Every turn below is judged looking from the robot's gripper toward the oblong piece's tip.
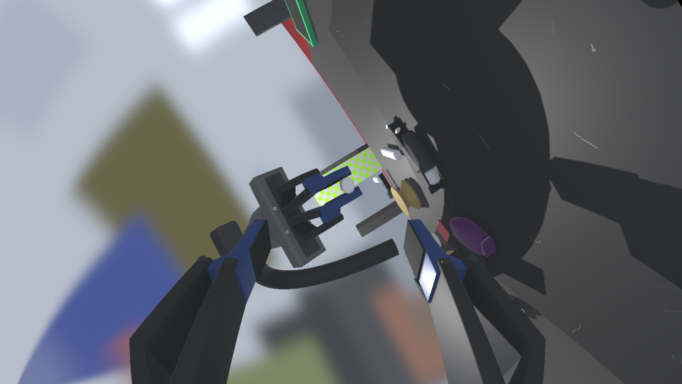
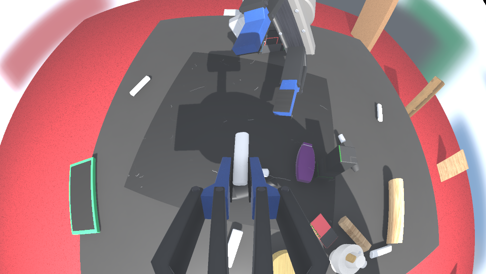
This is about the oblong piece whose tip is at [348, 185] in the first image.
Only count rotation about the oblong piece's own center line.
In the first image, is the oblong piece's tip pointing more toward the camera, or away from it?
Toward
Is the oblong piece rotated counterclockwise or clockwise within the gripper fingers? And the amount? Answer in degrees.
Counterclockwise, 17°
